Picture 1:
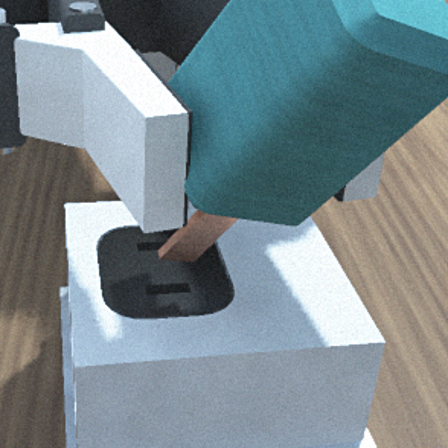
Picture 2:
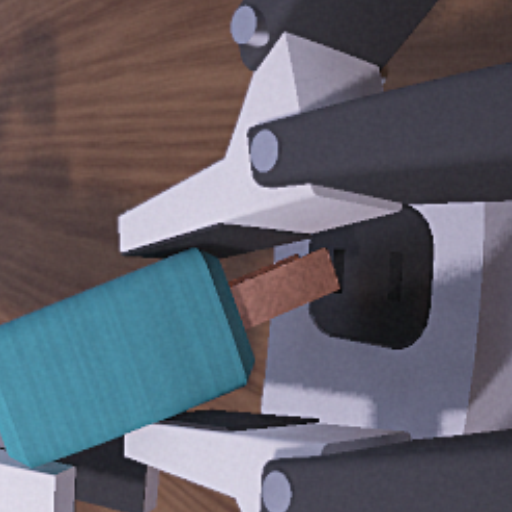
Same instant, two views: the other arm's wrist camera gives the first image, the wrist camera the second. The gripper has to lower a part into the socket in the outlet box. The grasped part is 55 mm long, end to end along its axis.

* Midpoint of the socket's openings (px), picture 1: [162, 266]
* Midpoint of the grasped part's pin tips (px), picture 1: [166, 224]
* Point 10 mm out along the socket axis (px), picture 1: [164, 217]
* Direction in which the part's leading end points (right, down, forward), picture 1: [-0.49, 0.57, 0.66]
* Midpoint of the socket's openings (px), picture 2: [365, 273]
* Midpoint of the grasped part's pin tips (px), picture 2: [317, 269]
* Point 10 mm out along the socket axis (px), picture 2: [327, 269]
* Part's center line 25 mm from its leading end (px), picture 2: [177, 328]
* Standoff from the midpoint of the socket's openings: 10.0 mm
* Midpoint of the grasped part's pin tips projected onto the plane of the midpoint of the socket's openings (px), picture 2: [356, 273]
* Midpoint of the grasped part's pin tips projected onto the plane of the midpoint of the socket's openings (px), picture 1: [164, 273]
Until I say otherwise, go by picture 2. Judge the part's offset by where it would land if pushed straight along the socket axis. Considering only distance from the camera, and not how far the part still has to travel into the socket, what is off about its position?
It is too far from the camera
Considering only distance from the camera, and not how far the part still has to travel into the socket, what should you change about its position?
Move it closer to the camera
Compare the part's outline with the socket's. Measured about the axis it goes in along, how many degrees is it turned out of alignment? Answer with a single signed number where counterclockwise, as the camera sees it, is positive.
+10 degrees
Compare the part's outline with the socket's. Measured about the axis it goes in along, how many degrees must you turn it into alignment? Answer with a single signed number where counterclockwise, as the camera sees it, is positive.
-10 degrees
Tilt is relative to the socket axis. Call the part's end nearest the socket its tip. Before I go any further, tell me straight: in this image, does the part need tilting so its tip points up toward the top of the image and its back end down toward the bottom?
No
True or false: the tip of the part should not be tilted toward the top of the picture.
True
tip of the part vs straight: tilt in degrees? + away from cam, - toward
-24°
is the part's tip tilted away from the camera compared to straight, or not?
no
